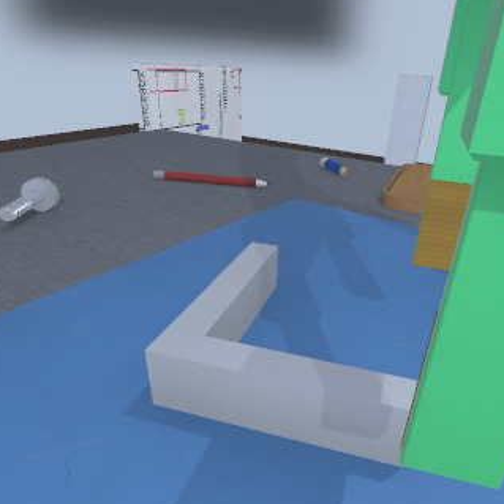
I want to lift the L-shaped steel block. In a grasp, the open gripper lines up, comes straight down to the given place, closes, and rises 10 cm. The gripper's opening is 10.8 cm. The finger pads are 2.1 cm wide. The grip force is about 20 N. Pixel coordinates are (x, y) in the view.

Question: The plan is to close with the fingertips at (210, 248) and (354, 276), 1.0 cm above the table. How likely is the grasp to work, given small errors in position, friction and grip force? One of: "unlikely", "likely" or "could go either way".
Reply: unlikely
